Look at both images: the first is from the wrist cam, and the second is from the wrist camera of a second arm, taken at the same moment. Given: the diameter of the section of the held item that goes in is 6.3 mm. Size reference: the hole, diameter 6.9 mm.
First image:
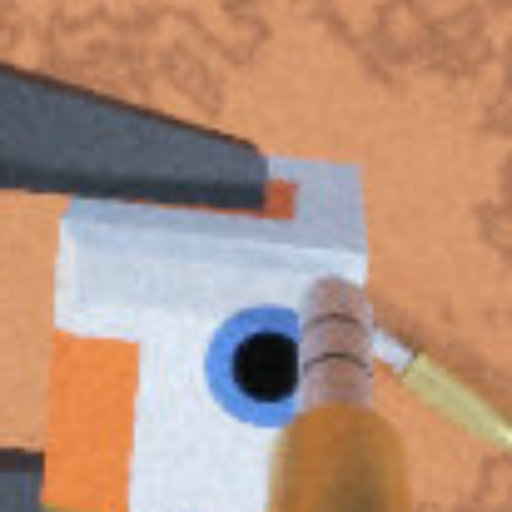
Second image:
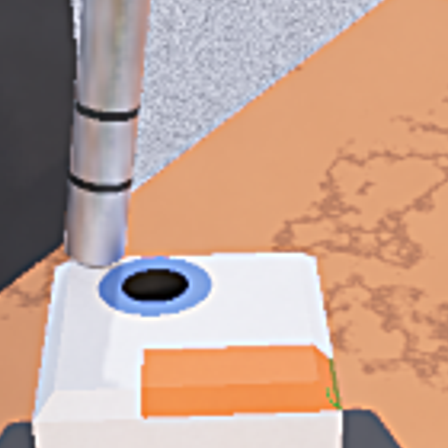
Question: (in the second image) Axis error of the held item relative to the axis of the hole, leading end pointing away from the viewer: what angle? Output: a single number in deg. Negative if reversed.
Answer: -1
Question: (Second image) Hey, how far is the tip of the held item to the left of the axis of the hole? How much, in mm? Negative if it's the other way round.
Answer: 6
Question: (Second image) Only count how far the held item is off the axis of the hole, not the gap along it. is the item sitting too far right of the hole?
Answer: no
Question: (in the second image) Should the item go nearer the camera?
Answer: Yes
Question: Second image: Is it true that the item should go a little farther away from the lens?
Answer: No
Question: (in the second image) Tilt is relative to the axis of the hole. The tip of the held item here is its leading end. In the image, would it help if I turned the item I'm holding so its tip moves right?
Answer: Yes
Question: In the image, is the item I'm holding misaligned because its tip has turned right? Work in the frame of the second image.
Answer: No
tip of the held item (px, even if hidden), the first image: (333, 305)
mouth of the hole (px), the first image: (268, 367)
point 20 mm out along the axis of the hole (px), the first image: (262, 437)
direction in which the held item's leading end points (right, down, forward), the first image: [-0.02, -0.52, 0.86]
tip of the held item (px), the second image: (93, 258)
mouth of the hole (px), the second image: (155, 285)
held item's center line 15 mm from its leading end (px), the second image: (105, 123)
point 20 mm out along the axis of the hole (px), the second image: (143, 98)
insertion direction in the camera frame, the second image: [0.03, 0.81, 0.59]
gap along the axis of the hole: 1 mm
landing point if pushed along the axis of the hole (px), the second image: (93, 262)
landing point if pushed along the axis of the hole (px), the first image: (333, 303)
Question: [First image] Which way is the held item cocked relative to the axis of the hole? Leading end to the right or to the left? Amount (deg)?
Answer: 1° left
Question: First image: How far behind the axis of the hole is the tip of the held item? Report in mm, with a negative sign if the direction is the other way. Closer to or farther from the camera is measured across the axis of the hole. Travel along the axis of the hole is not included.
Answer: -6
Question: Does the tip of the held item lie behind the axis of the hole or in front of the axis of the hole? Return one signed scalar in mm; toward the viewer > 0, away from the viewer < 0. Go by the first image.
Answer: 6
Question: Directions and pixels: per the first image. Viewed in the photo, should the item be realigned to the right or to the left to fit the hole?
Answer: Left
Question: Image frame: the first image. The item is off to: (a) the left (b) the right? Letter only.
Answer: b
